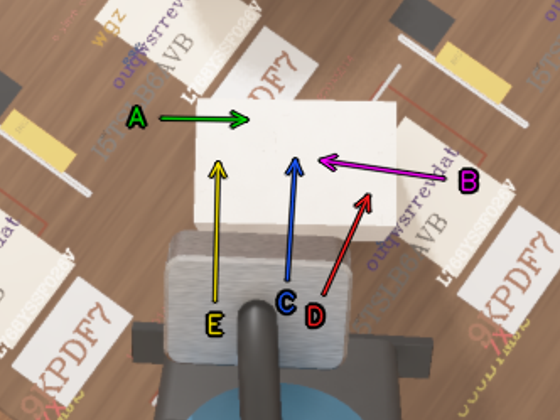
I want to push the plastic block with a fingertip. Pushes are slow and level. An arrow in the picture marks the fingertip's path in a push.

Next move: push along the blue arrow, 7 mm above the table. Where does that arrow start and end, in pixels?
From (287, 279) to (295, 160)

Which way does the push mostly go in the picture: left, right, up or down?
up

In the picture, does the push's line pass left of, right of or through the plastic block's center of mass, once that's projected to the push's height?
Through it

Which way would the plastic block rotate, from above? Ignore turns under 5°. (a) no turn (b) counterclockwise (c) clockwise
a
